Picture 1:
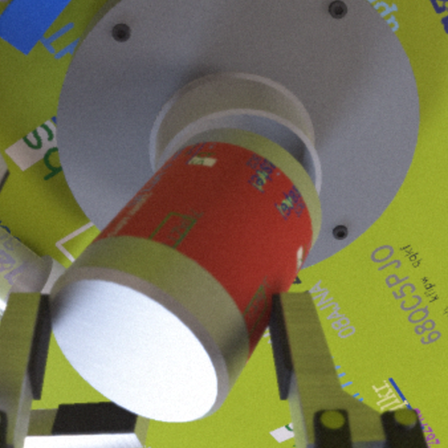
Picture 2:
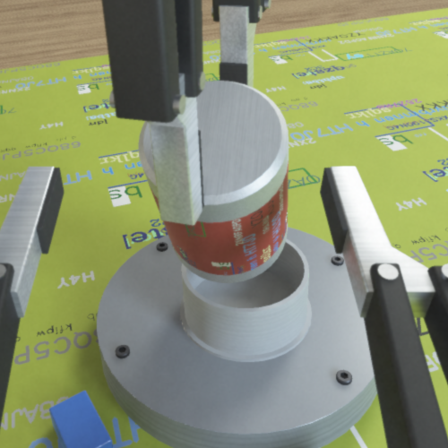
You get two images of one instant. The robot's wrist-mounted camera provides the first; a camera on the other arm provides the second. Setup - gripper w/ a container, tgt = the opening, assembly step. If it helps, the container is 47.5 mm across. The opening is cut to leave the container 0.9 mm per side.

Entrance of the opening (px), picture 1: (238, 184)
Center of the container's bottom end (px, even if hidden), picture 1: (245, 197)
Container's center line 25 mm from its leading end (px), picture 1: (208, 248)
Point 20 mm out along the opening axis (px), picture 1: (244, 220)
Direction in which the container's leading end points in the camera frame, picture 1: [0.47, -0.58, 0.66]
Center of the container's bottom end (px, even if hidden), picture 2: (228, 228)
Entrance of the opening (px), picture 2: (244, 265)
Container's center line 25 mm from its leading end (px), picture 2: (223, 199)
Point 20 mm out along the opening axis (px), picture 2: (244, 226)
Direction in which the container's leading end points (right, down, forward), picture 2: [0.13, 0.57, 0.81]
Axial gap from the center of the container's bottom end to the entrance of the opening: 17.8 mm
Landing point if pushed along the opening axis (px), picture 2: (229, 263)
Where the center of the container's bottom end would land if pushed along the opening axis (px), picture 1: (239, 166)
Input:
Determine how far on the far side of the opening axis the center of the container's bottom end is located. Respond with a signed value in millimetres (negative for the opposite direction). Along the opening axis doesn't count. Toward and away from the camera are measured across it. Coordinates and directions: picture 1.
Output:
-6.4
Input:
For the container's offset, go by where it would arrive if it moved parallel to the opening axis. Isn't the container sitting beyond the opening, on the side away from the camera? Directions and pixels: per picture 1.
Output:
No
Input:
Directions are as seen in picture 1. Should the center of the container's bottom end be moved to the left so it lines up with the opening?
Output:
Yes
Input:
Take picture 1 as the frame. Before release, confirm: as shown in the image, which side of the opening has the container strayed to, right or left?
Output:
Right
